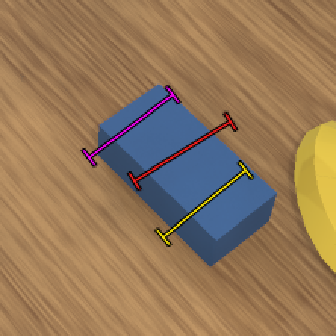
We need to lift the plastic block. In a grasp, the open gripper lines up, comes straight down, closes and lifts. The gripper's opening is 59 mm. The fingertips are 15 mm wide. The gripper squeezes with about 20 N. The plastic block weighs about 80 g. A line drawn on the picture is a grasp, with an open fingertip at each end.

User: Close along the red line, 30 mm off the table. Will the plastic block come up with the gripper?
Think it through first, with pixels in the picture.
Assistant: Open fingertips: [134, 181] and [230, 121]
Way in: clear.
Between the pads: nothing. They close 4 mm short of it.
Answer: No
